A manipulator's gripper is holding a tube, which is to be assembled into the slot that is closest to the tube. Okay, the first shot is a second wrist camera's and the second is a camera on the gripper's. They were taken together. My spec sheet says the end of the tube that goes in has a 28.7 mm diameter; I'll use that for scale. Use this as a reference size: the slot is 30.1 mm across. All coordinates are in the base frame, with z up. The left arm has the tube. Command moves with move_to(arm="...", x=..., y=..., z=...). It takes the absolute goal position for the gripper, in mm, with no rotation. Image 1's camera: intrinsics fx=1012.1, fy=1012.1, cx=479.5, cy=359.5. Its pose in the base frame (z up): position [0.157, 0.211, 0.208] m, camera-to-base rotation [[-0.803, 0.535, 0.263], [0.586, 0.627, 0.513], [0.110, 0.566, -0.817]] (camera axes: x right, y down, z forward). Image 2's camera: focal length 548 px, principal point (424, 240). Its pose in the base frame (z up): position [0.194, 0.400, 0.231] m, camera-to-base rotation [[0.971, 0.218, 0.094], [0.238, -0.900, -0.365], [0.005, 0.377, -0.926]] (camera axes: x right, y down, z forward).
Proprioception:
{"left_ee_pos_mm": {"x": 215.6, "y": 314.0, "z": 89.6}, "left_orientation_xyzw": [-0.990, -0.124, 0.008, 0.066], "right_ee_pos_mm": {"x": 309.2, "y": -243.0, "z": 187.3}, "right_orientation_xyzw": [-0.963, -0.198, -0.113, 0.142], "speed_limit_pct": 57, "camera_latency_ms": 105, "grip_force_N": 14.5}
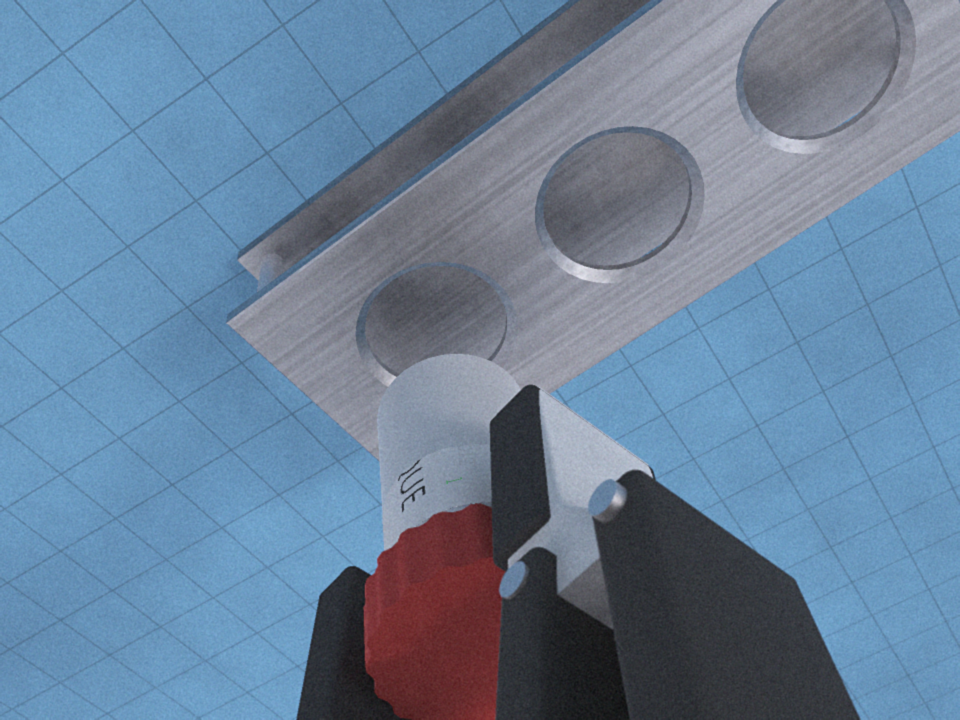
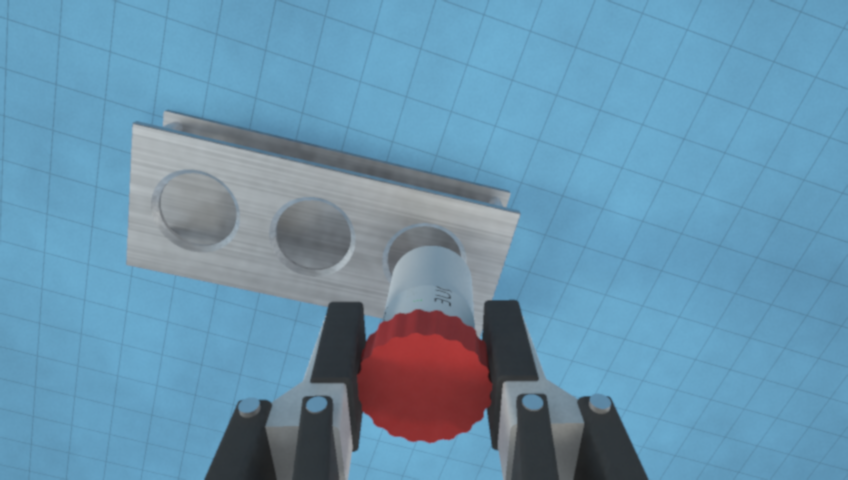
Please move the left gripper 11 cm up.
move_to(arm="left", x=215.6, y=314.0, z=199.6)

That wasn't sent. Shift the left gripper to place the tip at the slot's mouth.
move_to(arm="left", x=213.9, y=310.1, z=66.8)
